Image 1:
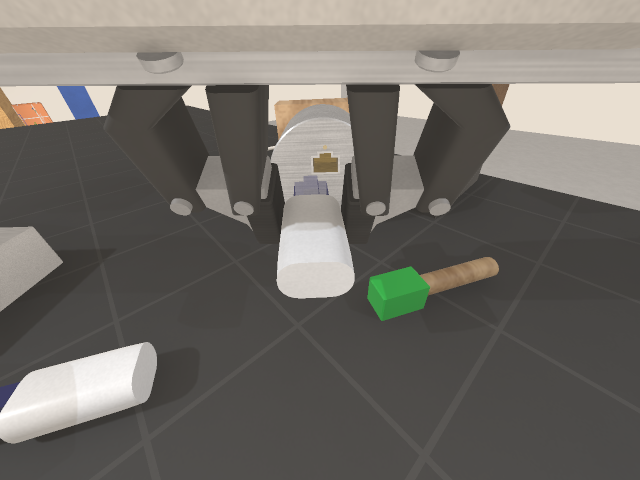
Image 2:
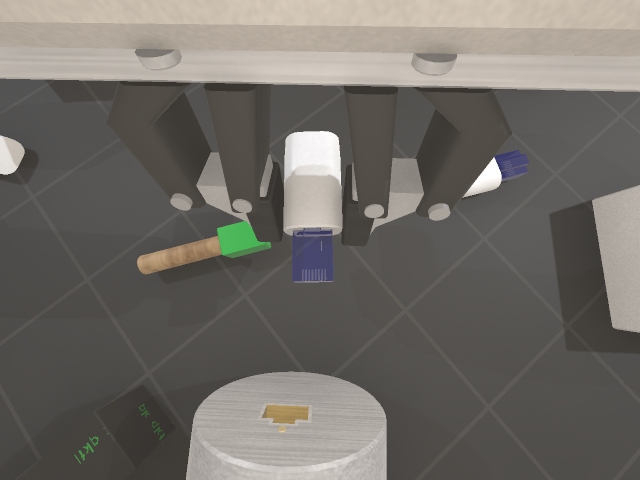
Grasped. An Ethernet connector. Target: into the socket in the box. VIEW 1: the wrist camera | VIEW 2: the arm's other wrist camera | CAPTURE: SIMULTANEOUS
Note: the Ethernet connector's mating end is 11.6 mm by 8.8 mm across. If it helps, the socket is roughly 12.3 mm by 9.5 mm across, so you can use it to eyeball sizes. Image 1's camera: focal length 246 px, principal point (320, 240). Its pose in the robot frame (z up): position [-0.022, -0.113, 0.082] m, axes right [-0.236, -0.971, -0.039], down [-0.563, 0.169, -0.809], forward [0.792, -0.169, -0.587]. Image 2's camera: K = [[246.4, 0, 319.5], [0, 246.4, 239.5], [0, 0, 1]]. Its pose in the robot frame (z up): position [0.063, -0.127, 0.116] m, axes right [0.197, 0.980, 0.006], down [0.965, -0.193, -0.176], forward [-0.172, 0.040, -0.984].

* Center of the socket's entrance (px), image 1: (325, 165)
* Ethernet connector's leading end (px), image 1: (310, 189)
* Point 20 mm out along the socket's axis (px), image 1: (326, 180)
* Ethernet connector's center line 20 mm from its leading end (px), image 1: (312, 218)
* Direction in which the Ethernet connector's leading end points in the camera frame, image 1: [-0.06, -0.62, 0.79]
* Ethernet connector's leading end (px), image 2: (313, 281)
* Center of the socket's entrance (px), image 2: (286, 412)
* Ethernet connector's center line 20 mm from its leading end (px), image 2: (313, 216)
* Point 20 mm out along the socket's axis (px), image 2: (291, 337)
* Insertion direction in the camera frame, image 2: [-0.05, 0.98, -0.18]
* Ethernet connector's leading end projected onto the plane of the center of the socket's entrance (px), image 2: (306, 420)
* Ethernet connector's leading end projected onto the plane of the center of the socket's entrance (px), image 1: (313, 158)
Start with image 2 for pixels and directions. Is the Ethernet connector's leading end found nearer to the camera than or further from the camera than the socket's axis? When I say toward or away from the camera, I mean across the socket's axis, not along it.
Nearer
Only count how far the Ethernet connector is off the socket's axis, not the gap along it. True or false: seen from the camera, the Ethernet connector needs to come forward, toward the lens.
False
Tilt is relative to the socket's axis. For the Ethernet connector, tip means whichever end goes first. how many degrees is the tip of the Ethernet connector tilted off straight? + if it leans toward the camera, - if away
+3°
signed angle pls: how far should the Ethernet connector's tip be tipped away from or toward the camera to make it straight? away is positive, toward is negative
+3°
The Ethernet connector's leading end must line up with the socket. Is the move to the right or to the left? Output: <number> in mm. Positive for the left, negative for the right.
5.6
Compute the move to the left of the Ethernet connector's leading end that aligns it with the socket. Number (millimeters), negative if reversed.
5.6
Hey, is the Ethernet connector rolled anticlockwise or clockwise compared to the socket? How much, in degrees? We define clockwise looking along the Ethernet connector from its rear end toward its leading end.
Clockwise, 2 degrees
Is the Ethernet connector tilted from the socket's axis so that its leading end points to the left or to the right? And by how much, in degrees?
Right, 3 degrees
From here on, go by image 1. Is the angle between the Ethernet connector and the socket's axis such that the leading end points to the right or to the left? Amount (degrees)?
Left, 4 degrees
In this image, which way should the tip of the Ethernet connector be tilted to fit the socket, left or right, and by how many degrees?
Right, 4 degrees
